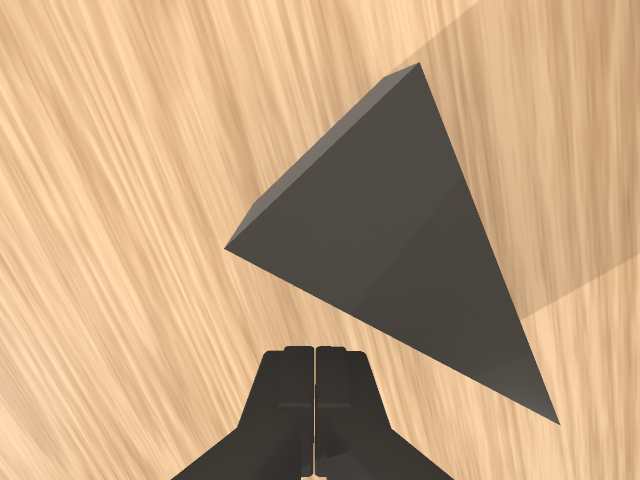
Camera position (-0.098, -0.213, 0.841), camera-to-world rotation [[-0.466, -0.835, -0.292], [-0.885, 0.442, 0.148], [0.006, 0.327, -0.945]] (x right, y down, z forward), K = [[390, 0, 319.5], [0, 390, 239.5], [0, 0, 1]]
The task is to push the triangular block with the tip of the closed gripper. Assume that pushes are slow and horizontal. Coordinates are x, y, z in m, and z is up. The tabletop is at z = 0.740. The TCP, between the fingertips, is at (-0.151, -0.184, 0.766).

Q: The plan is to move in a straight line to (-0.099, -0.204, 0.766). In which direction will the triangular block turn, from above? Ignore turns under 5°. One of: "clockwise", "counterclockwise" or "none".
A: clockwise
